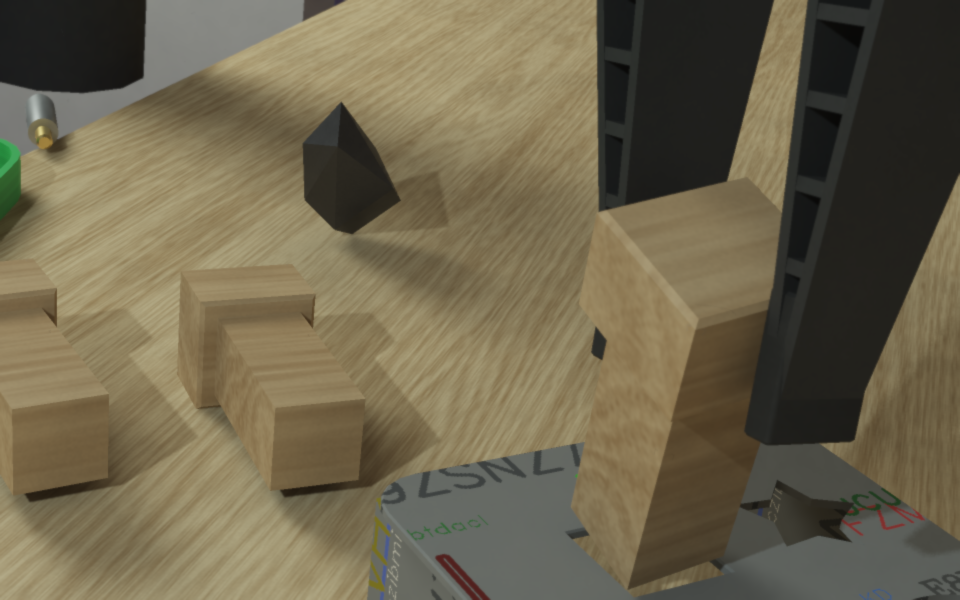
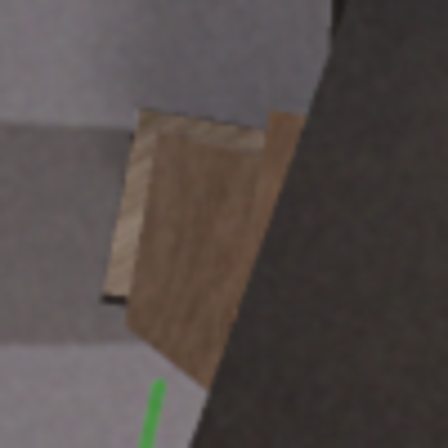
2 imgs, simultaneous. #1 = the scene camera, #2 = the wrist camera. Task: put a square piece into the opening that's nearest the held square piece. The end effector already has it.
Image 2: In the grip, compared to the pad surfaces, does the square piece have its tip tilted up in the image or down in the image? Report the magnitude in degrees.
Down, 24°

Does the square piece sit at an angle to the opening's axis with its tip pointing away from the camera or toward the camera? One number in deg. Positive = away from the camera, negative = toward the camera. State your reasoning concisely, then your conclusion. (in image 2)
Tip at [234, 242]
10 mm back along its center line: [262, 255]
If it were straight, that would be at [243, 279]
The difference has a component of 17.1 px toward the camera
At about 9.11 px/mm, that's 17.1 / 9.11 = 1.9 mm
Its tail end leans asin(1.9 / 10) = 11° that way, so its tip points away from the camera
=> 11

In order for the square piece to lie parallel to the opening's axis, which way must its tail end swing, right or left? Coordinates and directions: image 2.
Left

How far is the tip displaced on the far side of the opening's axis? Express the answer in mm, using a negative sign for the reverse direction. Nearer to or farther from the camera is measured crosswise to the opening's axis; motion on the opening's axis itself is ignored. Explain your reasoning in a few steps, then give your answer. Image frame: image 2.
Image 2: tip at [234, 242], opening at [220, 223]
Image 1: tip at [646, 531], opening at [648, 551]
Let g be the gap along the axis, d the offset away from image 2's camera, and s the offset to the right in image 2
s ≈ 1.0 mm
In image 2 it looks 2.3 mm out along the axis: 0.37 g + 0.93 d - 0.01 s = 2.3
In image 1 it looks 3.5 mm out along the axis: 0.86 g + 0.22 d - 0.47 s = 3.5
Solving: g = 4.4 mm, d = 0.7 mm
=> 0.7

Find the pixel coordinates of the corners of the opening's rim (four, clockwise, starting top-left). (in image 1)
[567, 532], [661, 511], [732, 571], [634, 595]

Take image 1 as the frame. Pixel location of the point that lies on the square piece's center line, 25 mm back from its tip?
[671, 437]

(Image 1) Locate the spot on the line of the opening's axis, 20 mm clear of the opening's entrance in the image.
[665, 457]

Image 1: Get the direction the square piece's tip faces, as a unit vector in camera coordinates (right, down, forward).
[-0.10, 0.75, 0.66]

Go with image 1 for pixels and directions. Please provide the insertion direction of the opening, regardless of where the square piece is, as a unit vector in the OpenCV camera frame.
[-0.11, 0.91, 0.39]

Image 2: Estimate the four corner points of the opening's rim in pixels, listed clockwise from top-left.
[139, 110], [341, 146], [296, 329], [101, 299]

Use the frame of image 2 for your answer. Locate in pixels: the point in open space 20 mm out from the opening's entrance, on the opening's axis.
[236, 297]

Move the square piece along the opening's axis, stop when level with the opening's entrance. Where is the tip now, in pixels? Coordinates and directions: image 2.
[231, 227]

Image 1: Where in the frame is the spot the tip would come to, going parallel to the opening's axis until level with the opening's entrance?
[642, 552]
